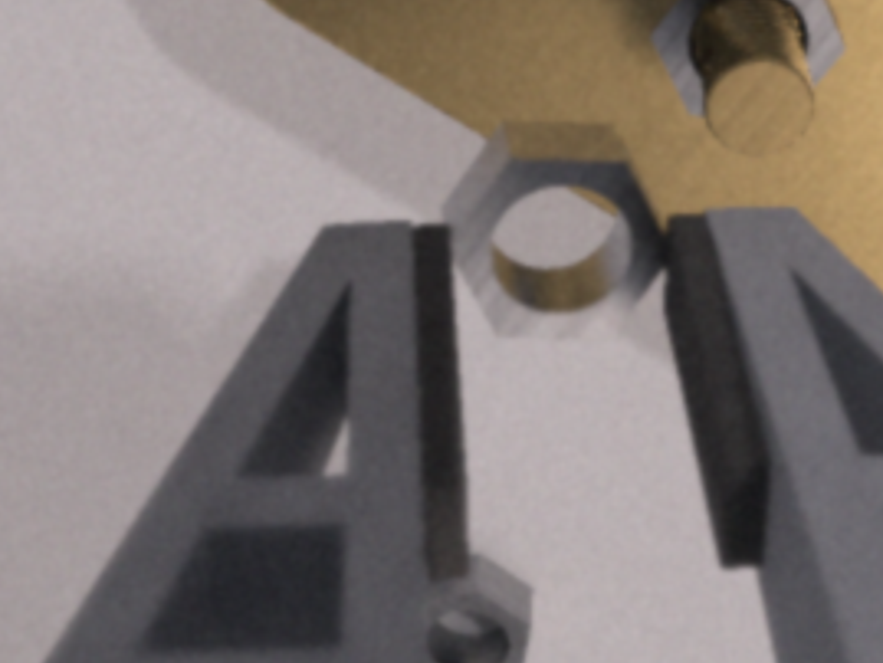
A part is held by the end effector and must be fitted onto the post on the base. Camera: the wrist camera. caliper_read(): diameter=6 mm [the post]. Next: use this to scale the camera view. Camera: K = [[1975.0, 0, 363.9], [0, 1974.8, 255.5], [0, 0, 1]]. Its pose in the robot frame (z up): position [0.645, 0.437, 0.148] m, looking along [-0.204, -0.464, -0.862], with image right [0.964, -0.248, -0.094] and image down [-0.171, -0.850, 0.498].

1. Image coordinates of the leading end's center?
(550, 207)
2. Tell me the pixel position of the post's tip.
(759, 109)
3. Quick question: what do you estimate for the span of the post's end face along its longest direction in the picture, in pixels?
110
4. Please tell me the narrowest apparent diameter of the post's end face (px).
96
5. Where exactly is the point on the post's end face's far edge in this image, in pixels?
(762, 157)
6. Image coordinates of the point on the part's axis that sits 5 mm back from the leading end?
(560, 250)
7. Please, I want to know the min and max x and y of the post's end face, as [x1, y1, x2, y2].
[705, 59, 815, 157]
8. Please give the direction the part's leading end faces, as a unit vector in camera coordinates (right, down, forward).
[-0.01, -0.44, 0.90]
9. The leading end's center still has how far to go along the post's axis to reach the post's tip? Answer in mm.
8.5 mm
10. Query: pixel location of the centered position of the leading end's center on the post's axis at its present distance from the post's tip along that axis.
(773, 182)
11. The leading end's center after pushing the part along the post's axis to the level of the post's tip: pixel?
(552, 133)
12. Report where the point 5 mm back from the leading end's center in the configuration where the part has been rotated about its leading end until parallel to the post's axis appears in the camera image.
(548, 256)
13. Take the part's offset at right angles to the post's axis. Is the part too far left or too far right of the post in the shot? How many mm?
Left, 11.1 mm
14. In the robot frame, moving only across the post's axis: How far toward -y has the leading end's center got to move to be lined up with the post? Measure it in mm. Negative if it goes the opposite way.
0.8
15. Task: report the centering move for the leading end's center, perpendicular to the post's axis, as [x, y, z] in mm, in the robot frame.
[11.1, -0.8, 0.0]
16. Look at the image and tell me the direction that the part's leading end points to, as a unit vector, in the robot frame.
[-0.12, -0.04, -0.99]
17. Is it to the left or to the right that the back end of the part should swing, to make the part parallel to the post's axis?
left
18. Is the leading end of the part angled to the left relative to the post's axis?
yes
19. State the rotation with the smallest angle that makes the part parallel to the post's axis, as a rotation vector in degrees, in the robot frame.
[2, -7, 0]
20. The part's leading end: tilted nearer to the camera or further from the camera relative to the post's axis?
further
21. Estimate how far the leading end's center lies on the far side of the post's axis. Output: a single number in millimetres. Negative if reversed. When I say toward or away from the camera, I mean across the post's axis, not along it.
0.4
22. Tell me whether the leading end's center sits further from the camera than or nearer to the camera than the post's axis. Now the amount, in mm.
0.4 mm further
